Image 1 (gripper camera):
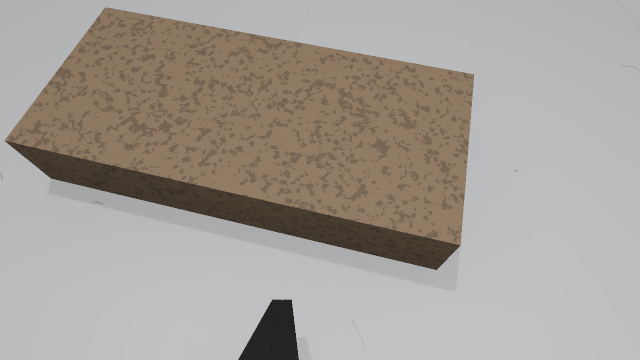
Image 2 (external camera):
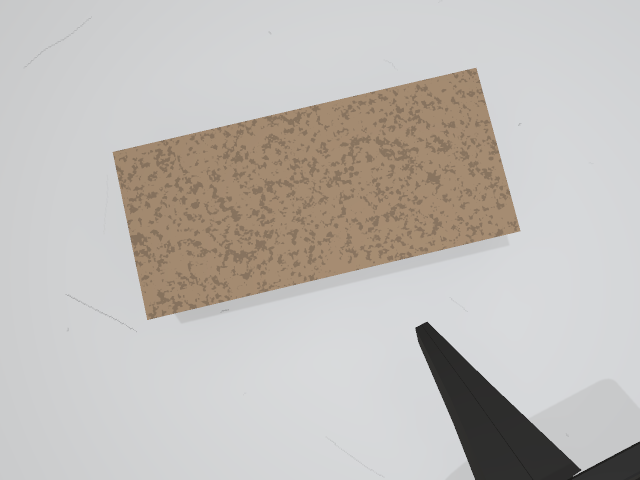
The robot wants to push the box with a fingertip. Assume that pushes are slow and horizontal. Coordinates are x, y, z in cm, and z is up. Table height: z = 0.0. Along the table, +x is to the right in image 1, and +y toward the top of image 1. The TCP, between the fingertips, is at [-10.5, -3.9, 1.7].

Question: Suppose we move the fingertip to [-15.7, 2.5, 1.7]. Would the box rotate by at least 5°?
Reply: Yes.

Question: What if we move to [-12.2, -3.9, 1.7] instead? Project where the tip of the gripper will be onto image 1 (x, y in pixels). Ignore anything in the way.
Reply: [222, 317]

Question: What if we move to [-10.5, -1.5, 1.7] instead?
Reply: [286, 237]

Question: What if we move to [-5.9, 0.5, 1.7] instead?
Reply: [423, 181]
